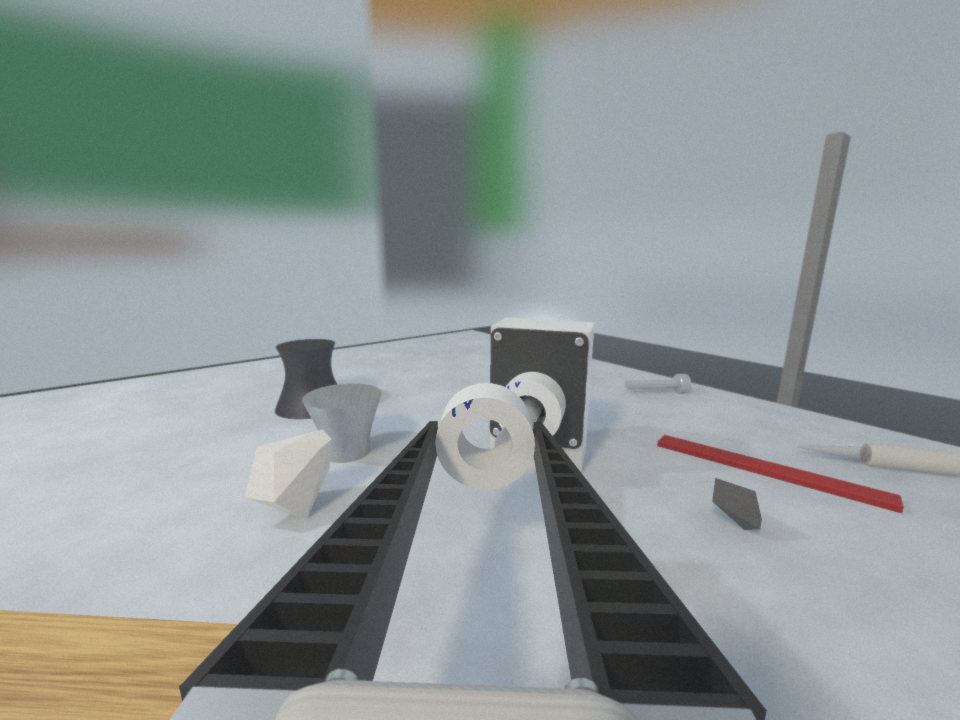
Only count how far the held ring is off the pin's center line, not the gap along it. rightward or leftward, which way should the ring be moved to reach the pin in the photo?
rightward

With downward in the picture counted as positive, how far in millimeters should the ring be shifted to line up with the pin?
+19.5 mm

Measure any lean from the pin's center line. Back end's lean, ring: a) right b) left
a
